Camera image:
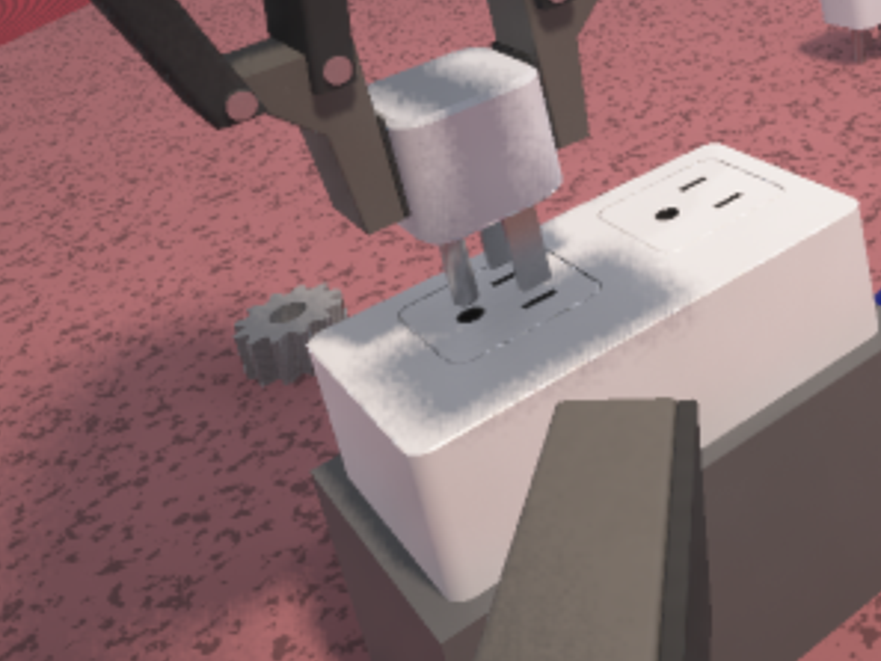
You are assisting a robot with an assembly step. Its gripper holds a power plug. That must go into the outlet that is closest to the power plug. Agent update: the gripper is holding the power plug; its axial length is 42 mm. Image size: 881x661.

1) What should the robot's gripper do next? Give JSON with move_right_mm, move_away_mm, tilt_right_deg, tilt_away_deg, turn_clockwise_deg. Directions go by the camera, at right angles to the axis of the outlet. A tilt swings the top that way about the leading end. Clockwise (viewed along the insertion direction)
{"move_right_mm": 0.0, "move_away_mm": 0.0, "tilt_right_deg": 0, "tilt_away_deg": 0, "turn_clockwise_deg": 0}
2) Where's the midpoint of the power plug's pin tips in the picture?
(495,286)
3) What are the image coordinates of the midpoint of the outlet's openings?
(499,300)
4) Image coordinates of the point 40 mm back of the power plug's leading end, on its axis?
(444,89)
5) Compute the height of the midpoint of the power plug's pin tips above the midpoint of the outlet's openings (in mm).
3.0 mm
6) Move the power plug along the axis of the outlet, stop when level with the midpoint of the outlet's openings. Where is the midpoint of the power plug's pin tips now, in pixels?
(499,300)
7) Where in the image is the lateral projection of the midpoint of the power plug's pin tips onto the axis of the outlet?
(495,286)
